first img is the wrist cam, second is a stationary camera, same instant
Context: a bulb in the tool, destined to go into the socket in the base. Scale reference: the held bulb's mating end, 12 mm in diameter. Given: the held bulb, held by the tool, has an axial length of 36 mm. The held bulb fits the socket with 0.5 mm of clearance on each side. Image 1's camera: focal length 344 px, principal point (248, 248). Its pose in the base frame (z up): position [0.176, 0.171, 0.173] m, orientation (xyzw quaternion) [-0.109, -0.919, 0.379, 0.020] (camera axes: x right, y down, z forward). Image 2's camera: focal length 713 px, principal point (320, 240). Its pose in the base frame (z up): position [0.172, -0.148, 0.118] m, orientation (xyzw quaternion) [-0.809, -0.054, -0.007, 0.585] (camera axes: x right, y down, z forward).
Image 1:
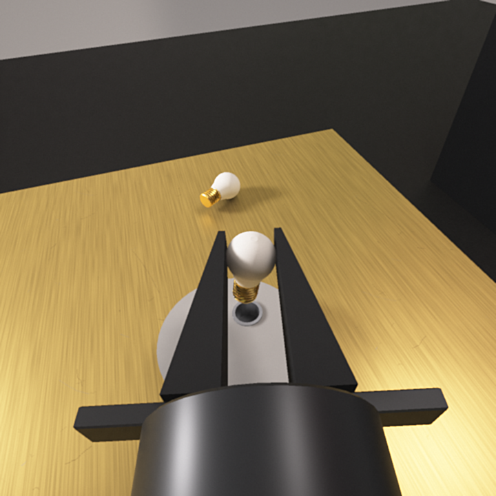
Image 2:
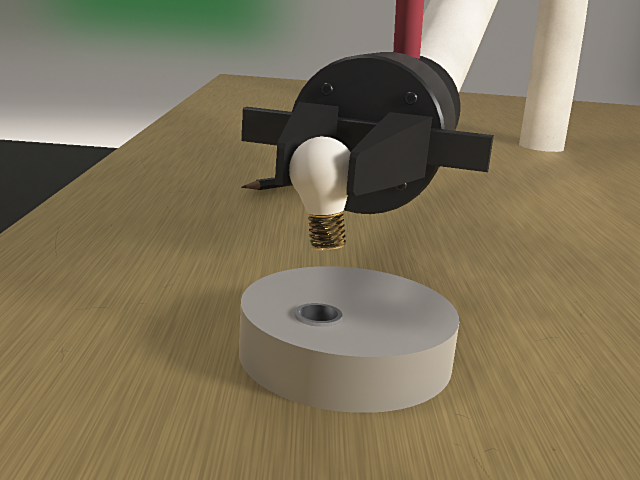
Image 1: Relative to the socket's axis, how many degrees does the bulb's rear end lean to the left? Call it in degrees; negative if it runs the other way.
-9

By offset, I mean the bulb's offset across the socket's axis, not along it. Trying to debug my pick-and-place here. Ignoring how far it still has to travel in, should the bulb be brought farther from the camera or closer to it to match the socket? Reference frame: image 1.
Farther

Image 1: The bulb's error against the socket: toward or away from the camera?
Toward

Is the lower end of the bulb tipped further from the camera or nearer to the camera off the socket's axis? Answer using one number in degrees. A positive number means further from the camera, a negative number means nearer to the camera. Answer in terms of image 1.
0

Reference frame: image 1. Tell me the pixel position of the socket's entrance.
(247, 311)

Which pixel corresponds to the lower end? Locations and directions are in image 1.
(244, 293)

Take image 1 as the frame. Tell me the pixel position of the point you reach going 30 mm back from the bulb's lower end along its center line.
(252, 248)

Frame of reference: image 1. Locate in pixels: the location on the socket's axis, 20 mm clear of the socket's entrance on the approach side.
(245, 288)

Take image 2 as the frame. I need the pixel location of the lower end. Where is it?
(328, 245)

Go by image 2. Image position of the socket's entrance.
(318, 312)

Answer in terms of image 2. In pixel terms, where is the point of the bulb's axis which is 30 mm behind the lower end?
(321, 155)

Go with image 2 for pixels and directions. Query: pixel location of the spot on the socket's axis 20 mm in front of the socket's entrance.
(323, 256)

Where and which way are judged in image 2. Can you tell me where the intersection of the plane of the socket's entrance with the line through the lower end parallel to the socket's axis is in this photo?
(323, 307)

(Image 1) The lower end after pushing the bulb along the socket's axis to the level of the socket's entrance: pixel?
(247, 319)

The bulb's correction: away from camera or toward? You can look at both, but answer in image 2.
Toward the camera.
